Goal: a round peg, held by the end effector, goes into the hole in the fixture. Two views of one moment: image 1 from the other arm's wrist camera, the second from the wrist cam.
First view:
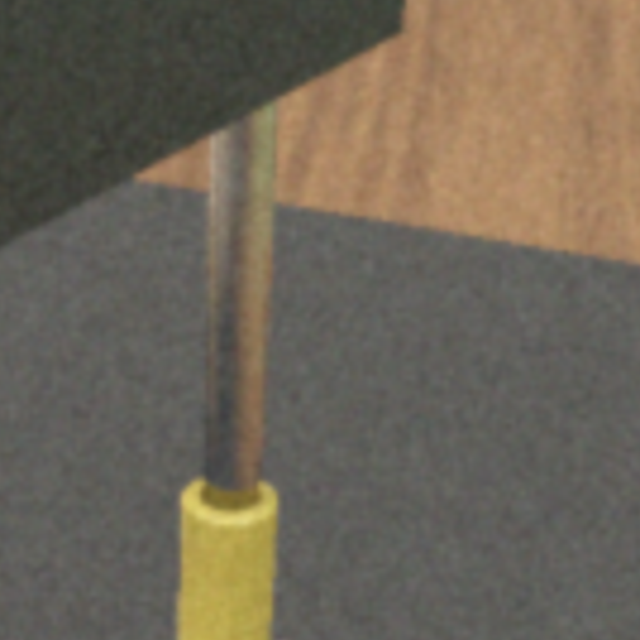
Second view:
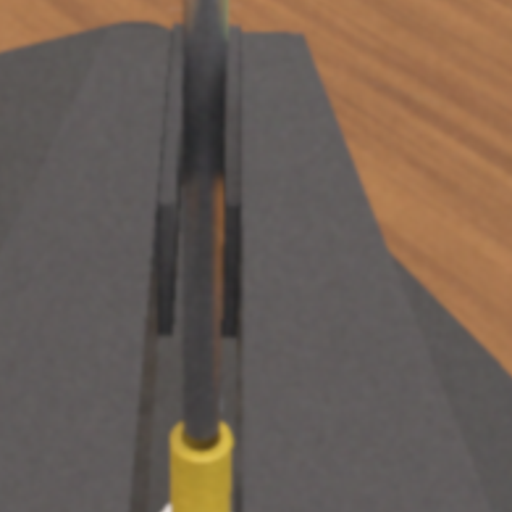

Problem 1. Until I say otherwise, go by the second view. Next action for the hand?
It's lined up and straight, so push it straight in.
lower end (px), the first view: (232, 475)
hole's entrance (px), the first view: (230, 495)
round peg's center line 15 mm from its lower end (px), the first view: (238, 308)
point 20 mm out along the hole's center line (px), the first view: (239, 272)
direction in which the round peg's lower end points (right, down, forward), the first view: [-0.05, 0.81, 0.58]
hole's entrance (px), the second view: (201, 436)
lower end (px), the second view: (201, 425)
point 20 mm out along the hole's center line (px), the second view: (203, 316)
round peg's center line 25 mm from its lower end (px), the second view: (202, 272)
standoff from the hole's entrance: 1.9 mm
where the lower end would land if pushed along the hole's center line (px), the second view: (201, 435)
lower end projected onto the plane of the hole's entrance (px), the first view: (231, 494)

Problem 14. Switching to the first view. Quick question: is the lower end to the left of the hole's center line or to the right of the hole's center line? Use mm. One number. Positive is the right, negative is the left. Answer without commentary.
+0.1
